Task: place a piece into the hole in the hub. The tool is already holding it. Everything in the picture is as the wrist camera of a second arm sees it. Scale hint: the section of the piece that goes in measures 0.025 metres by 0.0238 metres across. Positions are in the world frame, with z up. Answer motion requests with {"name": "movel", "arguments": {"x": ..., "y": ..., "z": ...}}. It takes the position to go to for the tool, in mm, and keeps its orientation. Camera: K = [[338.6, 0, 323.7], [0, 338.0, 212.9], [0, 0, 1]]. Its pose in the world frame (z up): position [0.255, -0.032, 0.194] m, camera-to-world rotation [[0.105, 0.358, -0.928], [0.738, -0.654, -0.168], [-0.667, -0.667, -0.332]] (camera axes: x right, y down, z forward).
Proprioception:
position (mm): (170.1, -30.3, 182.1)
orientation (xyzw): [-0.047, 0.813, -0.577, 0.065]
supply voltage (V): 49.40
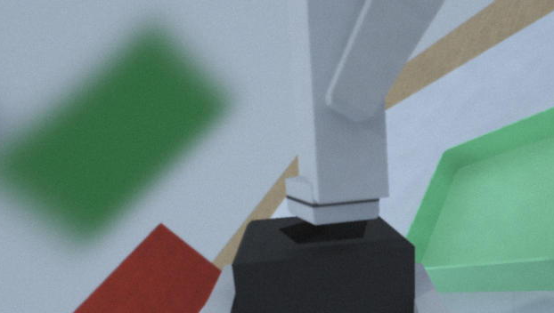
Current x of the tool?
170.1
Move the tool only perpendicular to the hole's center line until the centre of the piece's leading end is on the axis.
{"name": "movel", "arguments": {"x": 154.8, "y": -33.3, "z": 181.8}}
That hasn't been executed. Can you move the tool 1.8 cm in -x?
{"name": "movel", "arguments": {"x": 152.1, "y": -30.3, "z": 182.1}}
